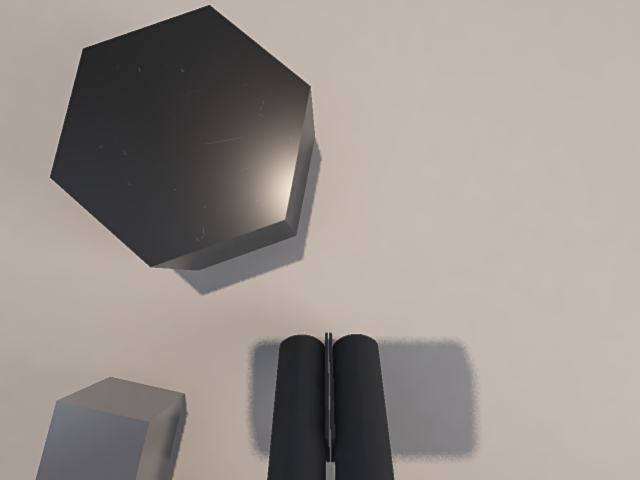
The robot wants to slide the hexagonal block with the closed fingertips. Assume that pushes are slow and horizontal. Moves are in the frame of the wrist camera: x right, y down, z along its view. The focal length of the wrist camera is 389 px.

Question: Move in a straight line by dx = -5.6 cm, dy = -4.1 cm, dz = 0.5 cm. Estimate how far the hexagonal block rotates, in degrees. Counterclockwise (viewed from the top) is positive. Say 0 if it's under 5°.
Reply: -36

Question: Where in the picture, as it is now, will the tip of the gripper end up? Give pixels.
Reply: (149, 211)

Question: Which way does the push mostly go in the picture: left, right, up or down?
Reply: left
